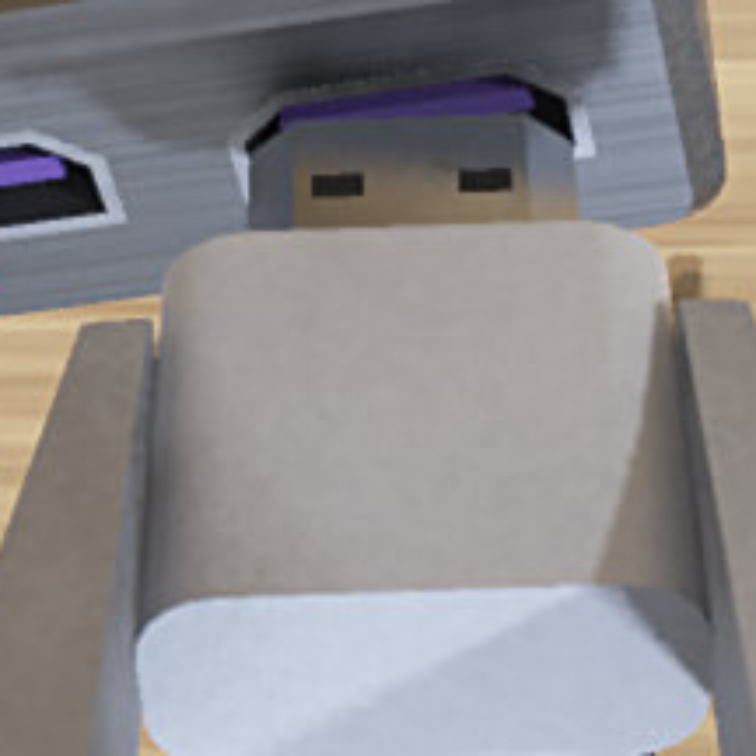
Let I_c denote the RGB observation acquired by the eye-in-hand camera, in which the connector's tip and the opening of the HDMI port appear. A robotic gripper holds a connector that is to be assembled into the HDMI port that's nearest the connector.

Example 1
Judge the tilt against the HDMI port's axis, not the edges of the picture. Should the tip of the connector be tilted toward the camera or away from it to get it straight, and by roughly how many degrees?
Toward the camera, 2°
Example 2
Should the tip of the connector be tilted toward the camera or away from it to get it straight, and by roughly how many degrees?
Toward the camera, 2°
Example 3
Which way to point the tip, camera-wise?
Toward the camera.
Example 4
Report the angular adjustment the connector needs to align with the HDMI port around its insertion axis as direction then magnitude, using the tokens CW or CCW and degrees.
CCW 10
